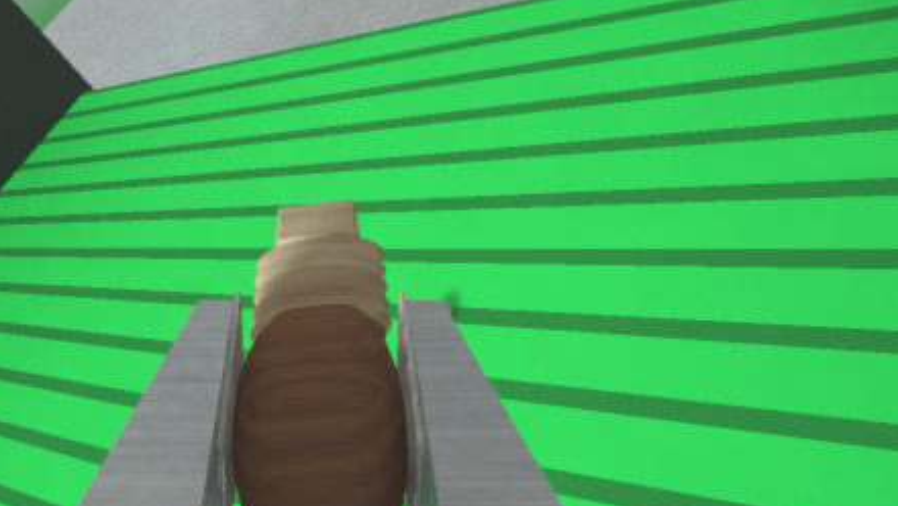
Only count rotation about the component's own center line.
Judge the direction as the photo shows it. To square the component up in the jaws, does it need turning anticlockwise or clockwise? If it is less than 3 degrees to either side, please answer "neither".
clockwise
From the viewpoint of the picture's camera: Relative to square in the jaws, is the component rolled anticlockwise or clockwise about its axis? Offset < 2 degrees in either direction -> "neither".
anticlockwise
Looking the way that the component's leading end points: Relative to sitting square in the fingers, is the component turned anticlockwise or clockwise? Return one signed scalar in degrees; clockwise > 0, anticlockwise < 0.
-8
